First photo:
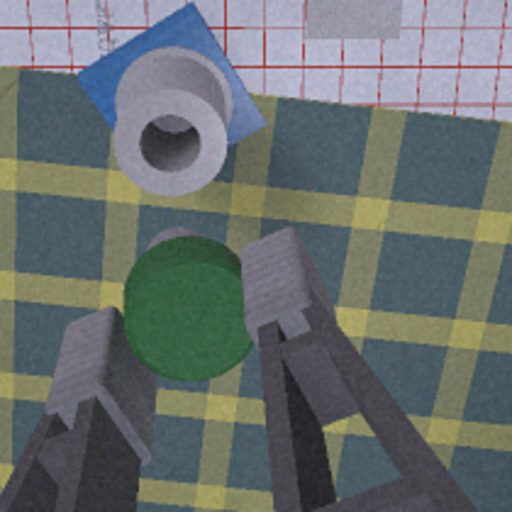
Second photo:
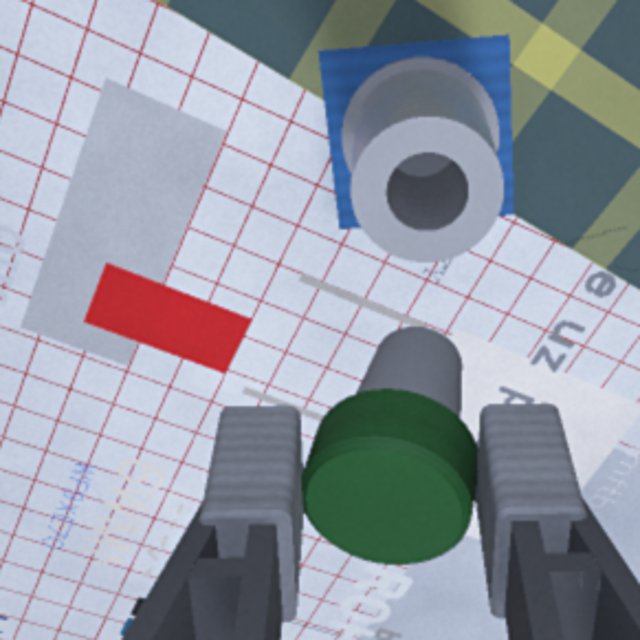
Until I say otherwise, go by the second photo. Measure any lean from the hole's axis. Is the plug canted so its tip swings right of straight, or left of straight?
Right
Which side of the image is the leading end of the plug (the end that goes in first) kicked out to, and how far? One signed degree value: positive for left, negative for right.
-11.1°
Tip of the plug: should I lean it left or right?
Left.
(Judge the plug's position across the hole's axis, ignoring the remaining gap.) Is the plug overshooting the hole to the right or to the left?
left
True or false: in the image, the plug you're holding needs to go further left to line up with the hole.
False
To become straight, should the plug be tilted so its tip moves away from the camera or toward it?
It should be tilted so its tip moves away from the camera.
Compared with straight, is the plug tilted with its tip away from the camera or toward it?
It's tilted with its tip toward the camera.
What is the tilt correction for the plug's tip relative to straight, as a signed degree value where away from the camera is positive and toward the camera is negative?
+5.3°
